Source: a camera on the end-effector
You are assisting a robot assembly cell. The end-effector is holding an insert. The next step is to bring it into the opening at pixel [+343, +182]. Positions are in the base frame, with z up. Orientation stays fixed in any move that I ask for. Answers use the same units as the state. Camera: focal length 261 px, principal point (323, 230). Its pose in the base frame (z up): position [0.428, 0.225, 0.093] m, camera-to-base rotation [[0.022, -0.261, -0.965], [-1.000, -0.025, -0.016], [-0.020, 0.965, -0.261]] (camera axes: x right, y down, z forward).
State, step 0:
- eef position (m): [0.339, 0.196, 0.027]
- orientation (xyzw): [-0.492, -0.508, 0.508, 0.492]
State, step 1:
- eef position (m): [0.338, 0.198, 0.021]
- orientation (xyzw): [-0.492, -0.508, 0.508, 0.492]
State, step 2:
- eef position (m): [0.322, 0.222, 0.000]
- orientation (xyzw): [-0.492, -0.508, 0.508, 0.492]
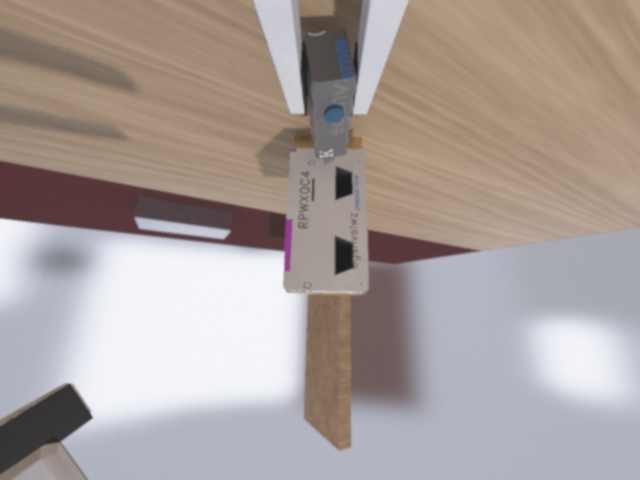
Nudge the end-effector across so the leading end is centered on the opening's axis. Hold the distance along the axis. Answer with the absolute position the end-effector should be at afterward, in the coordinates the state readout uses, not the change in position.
[0.322, 0.211, 0.020]
